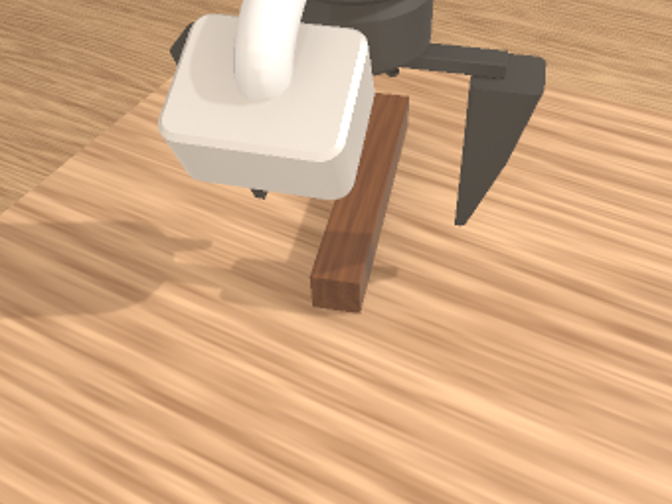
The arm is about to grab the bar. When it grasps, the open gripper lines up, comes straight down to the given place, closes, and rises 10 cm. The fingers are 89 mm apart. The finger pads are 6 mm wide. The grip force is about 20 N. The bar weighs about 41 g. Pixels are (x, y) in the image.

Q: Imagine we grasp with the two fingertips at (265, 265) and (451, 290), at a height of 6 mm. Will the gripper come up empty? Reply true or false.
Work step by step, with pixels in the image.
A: Way in: clear.
The fingers overlap it by 15 mm from their tips.
Width at the pads: 22 mm
Once gripped, the pads press on it head-on.
Weight: about 41 g
Center of mass: (366, 190), 56 mm horizontally from the middle of where it's gripped
The pads can hold that.
Answer: false
